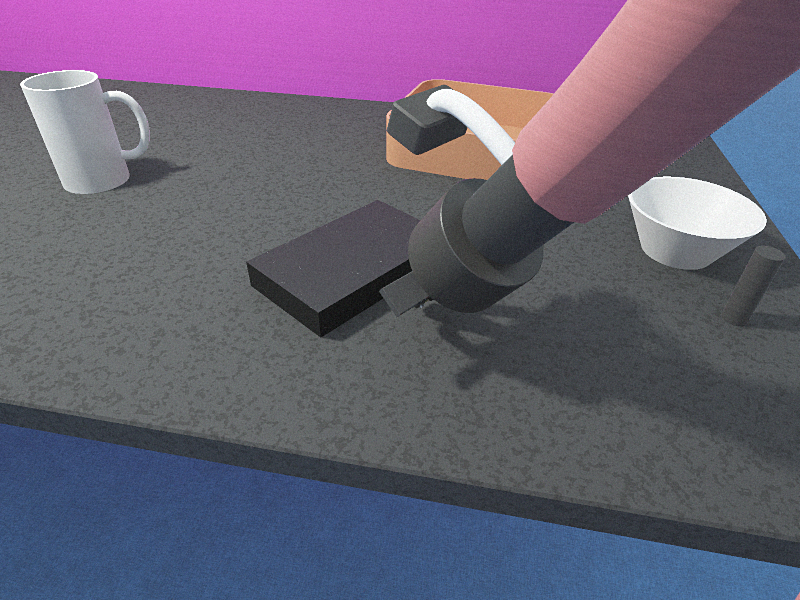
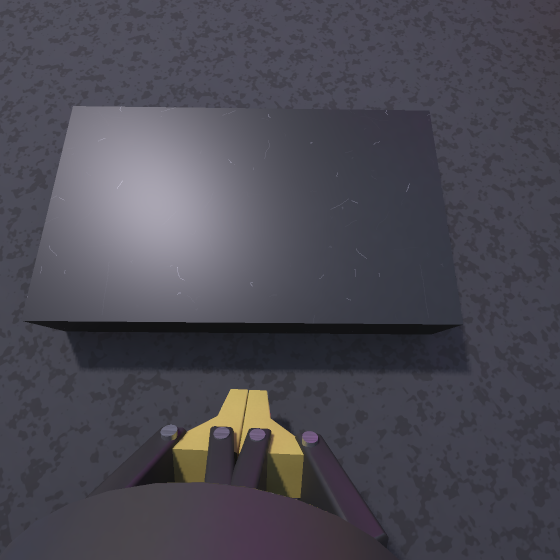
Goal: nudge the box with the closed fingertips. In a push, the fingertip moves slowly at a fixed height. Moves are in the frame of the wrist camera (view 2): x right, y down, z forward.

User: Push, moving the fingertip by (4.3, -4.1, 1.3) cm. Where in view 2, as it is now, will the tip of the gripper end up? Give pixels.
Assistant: (357, 295)

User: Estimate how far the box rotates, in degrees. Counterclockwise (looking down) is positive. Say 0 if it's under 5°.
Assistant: 14
